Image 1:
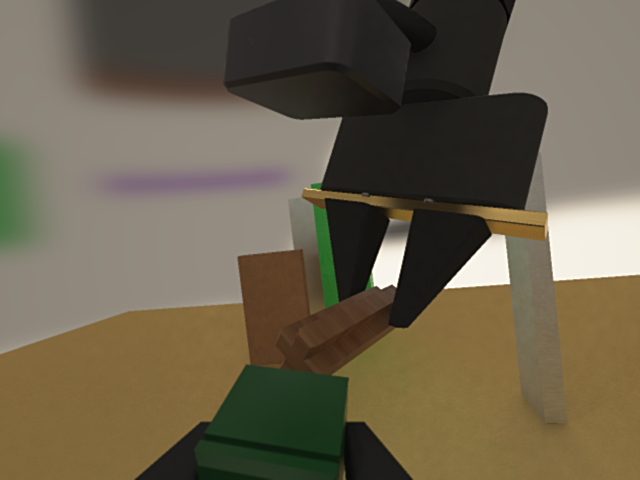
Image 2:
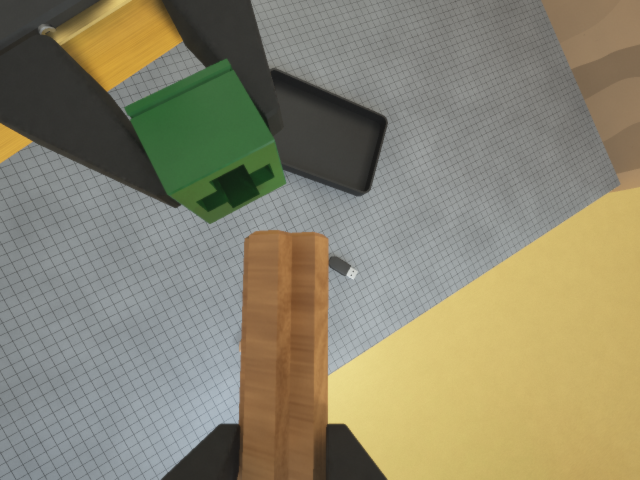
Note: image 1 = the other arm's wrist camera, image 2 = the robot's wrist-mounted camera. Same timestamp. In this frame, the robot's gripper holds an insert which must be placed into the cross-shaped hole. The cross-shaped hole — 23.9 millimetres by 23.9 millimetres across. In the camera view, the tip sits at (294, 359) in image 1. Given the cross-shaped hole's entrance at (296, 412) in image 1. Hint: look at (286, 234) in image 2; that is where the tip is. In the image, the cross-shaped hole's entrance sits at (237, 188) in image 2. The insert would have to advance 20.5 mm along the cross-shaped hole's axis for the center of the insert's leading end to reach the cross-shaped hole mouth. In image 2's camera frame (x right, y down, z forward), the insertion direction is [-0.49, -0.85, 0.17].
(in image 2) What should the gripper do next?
Swing the insert's rear end 29.7° right and 7.1° closer to the camera, pivoting on its tip. Roll it 25.8° clockwise, as seen from its rear end. Shift the insert 5.9 mm left and 3.0 mm farther from the camera. Then slide it straight in.
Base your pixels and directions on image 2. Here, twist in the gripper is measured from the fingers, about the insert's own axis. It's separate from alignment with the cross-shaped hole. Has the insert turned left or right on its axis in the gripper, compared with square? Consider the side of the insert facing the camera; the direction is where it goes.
left
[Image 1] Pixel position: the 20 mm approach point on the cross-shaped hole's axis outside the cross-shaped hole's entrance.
(310, 368)
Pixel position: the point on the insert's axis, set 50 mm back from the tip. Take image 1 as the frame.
(365, 317)
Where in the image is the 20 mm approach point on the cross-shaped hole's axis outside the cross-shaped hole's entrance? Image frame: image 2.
(268, 244)
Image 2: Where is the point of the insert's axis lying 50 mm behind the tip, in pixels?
(283, 418)
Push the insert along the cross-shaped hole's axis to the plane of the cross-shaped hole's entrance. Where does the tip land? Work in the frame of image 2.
(253, 175)
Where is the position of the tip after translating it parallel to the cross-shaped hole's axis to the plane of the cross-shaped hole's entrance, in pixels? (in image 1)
(277, 401)
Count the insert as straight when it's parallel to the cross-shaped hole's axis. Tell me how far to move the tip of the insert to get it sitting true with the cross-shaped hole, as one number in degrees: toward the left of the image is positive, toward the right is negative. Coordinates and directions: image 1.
-30.3°
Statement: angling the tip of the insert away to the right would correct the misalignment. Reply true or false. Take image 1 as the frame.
true
